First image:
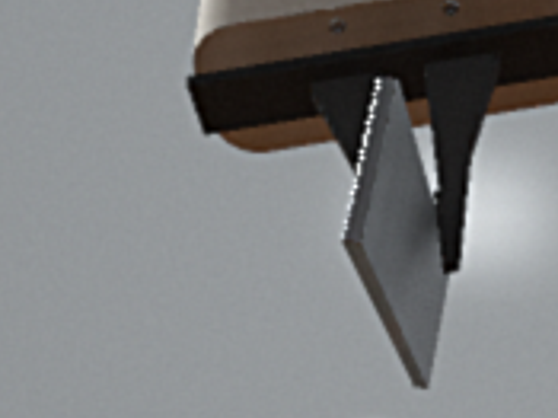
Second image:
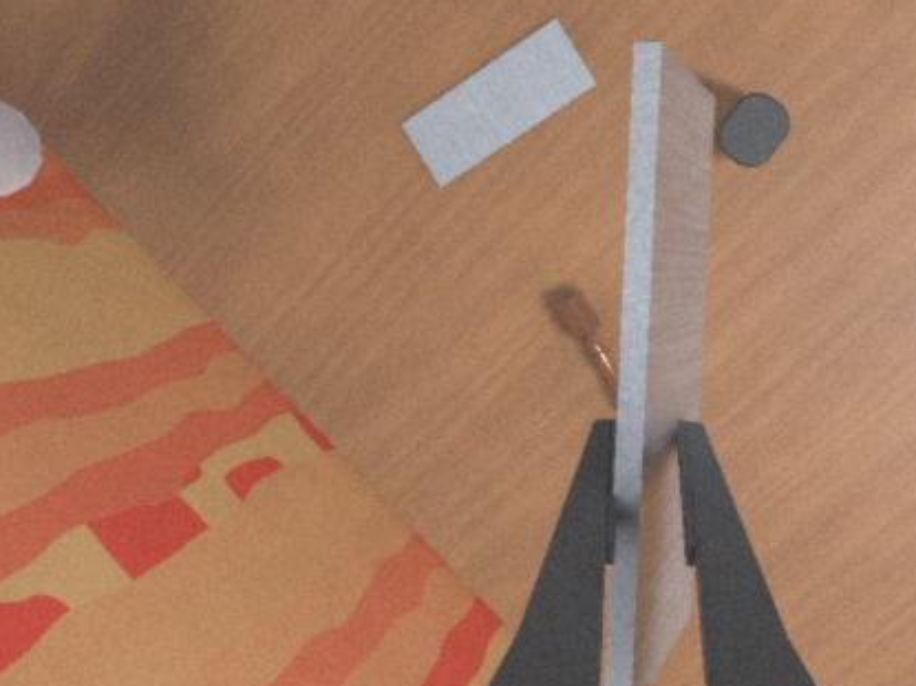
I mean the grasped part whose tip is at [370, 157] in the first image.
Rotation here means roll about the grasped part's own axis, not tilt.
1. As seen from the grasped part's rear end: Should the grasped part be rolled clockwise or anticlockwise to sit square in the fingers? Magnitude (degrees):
18 deg clockwise

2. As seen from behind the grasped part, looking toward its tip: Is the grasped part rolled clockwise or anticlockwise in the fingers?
Anticlockwise

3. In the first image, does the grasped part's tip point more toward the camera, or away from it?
Toward
